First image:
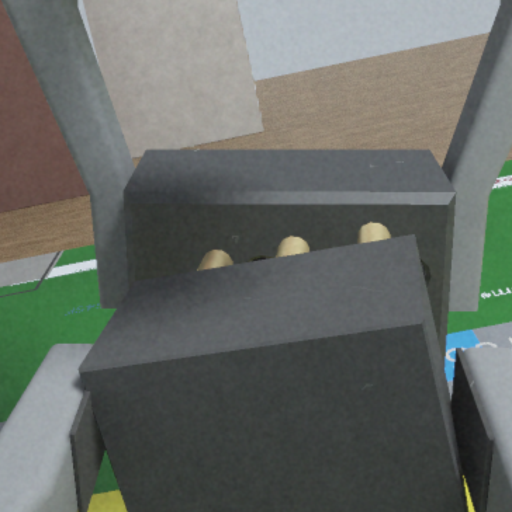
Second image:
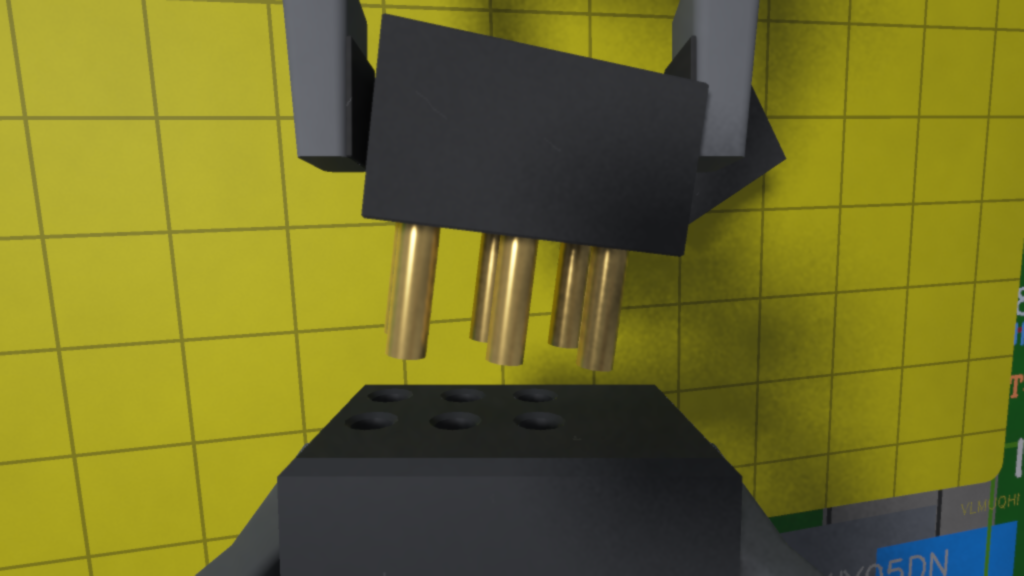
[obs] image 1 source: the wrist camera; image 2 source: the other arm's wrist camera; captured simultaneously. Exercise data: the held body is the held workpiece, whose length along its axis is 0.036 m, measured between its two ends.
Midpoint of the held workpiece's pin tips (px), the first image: [303, 287]
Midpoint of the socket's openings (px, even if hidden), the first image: [334, 308]
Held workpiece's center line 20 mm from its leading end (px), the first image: [288, 363]
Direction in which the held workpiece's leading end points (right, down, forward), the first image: [0.15, -0.26, 0.95]
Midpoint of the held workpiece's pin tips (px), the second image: [494, 349]
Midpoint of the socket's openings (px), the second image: [459, 406]
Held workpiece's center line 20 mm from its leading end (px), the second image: [512, 200]
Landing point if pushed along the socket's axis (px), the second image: [494, 430]
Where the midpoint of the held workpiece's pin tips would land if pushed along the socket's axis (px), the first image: [301, 253]
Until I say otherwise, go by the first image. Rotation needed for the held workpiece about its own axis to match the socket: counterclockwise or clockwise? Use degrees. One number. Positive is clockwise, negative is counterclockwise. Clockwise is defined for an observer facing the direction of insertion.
14
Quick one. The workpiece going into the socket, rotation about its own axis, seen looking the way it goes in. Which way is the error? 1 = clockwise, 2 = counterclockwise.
2
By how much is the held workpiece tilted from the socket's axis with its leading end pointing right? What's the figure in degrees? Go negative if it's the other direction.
7
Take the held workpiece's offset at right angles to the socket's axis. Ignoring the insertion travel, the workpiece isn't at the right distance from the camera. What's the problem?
It's too close to the camera.
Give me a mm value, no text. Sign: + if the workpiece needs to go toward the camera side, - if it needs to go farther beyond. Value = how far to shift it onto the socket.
-10.5
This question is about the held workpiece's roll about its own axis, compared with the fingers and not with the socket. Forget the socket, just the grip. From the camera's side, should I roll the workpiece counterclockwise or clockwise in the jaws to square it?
clockwise
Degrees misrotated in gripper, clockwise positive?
-14°
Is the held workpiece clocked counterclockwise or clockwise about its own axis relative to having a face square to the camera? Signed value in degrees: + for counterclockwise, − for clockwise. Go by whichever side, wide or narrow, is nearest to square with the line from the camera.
23
